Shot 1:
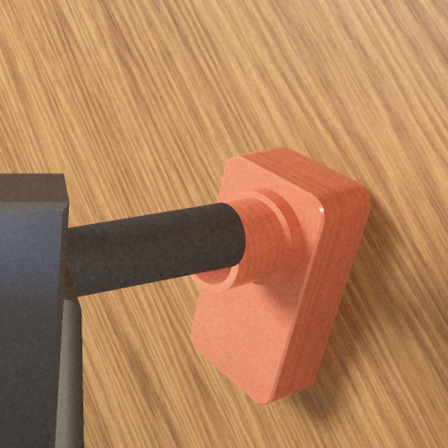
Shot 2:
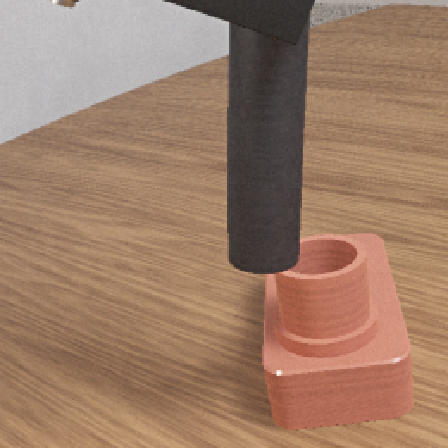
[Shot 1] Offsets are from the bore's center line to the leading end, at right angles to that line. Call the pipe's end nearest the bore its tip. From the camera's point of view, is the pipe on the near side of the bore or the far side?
The near side.
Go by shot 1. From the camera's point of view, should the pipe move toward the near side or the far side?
Toward the far side.
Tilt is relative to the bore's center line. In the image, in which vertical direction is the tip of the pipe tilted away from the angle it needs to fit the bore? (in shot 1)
Down
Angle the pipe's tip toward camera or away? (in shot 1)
away
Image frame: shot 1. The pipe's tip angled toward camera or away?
toward
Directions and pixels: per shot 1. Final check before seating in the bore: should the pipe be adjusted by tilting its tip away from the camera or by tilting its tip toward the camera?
It should be adjusted by tilting its tip 6.9° away from the camera.
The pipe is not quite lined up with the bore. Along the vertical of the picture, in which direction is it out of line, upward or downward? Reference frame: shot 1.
Upward
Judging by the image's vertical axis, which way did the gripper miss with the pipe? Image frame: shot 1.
Up
